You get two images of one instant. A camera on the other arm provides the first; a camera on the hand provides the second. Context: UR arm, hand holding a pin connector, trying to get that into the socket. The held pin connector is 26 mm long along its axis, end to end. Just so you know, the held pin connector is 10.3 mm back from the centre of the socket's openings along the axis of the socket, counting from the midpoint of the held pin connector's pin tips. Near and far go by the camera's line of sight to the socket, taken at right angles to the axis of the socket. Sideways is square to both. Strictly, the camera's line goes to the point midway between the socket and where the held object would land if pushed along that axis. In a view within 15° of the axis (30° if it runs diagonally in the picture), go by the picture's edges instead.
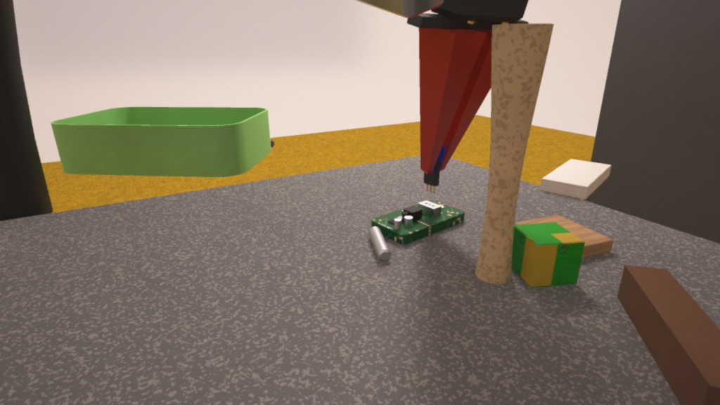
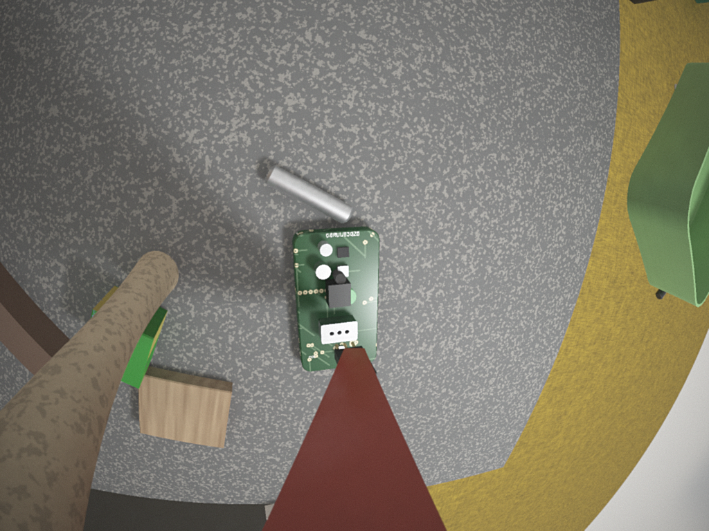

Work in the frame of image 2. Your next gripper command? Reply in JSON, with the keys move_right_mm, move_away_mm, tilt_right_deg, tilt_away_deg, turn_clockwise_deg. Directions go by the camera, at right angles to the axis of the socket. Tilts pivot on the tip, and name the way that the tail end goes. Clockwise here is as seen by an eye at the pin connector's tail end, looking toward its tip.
{"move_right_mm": 0.2, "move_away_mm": 0.2, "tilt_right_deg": 0, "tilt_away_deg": -1, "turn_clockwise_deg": 0}
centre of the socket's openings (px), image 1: [429, 204]
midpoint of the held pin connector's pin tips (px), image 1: [430, 192]
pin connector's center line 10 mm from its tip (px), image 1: [431, 179]
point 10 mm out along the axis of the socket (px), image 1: [430, 192]
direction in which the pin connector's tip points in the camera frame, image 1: [0.00, 0.94, 0.34]
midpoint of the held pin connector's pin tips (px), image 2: [344, 344]
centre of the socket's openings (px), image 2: [339, 332]
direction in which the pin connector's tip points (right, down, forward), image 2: [-0.26, -0.31, 0.91]
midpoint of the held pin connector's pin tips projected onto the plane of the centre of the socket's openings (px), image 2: [339, 332]
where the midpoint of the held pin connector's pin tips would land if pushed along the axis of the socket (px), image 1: [429, 204]
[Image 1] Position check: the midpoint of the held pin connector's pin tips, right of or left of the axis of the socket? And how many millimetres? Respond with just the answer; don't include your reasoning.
right, 0.1 mm
